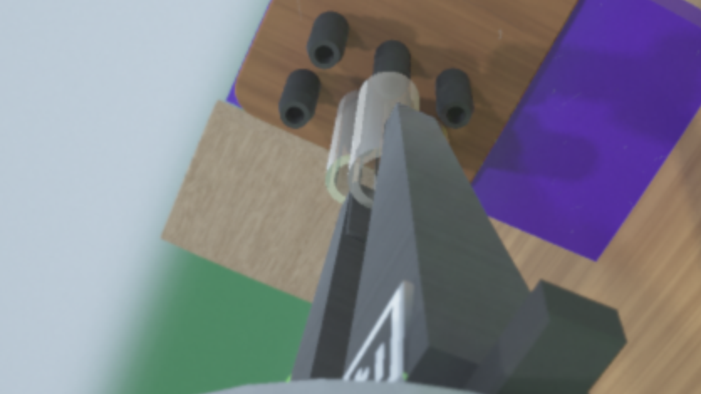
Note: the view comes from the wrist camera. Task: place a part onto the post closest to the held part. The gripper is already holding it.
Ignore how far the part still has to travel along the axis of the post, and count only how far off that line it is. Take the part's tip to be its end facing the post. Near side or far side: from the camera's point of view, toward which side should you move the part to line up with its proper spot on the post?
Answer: Far side

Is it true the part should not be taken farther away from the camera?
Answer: No

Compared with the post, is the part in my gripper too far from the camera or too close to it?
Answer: It's too close to the camera.
